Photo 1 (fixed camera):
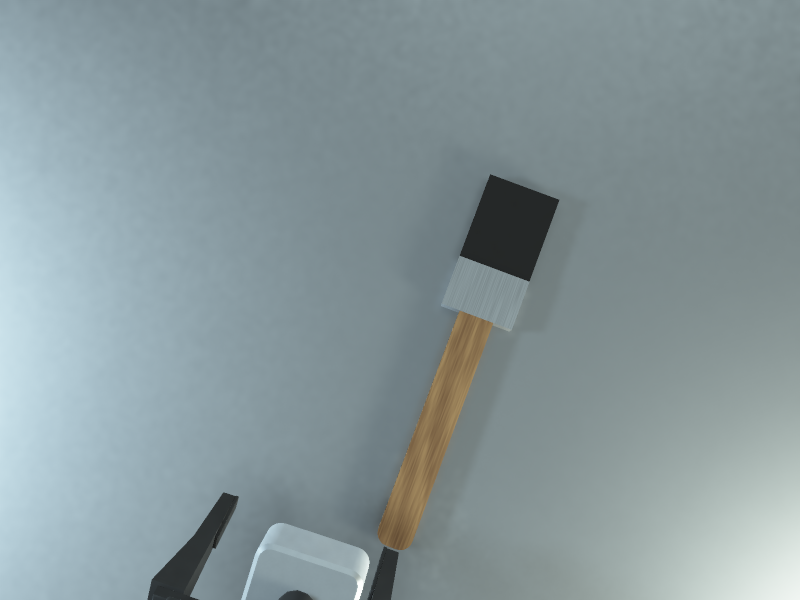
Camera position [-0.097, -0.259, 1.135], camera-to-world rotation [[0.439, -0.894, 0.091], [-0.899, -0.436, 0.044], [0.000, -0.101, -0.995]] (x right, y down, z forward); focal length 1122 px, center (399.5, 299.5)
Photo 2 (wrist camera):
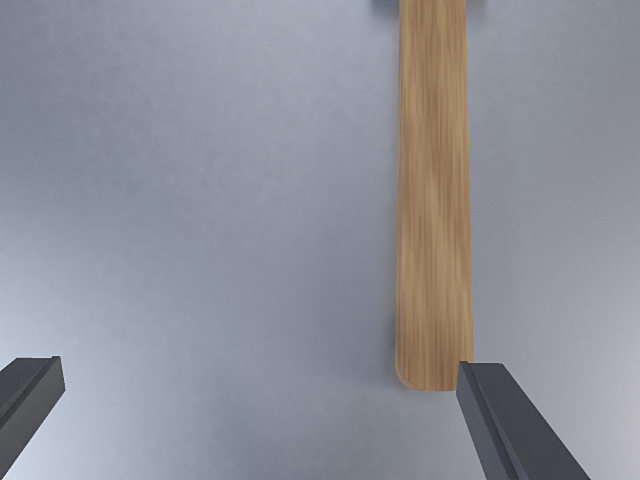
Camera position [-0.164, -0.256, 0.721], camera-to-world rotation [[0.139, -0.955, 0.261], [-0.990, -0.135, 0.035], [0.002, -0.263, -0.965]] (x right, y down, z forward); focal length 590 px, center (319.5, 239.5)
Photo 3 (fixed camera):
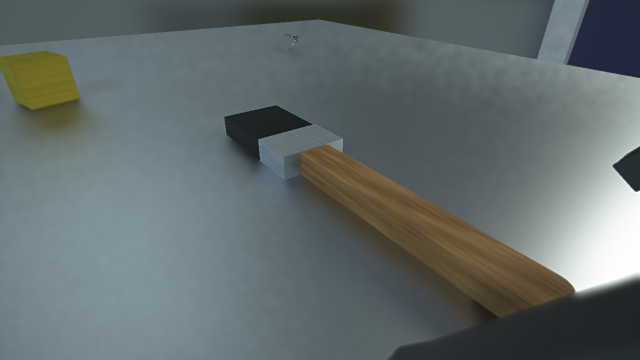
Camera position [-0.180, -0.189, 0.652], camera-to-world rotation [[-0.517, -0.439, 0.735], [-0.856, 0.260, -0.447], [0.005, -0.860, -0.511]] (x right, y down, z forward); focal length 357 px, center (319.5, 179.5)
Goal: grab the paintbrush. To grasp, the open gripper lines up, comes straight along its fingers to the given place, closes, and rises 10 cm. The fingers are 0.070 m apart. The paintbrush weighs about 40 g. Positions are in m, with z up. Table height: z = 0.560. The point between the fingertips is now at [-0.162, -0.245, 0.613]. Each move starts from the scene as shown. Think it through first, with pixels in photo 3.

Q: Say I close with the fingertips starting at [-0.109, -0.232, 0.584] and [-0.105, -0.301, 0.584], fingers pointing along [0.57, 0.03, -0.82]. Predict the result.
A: Open fingertips: [318, 234] and [465, 170]
Their height above the table: 0.024 m
Way in: clear.
Between the pads: nothing. They close 0.012 m short of it.
Answer: The fingers miss it, and close on air.

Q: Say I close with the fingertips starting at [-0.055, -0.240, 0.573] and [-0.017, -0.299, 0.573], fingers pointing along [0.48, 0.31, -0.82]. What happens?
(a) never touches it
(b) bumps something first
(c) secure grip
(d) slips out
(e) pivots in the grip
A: Open fingertips: [271, 178] and [336, 124]
Their height above the table: 0.013 m
Way in: clear.
The fingers overlap it by 0.002 m from their tips.
They meet a corner or a slope.
That's too steep for friction to hold.
Answer: d

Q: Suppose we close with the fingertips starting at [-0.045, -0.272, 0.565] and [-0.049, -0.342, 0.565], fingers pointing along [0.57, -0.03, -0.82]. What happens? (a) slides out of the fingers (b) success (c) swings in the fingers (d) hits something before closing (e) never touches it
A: Open fingertips: [321, 168] and [426, 141]
Their height above the table: 0.005 m
Way in: a finger hits the paintbrush at [328, 164].
Answer: d
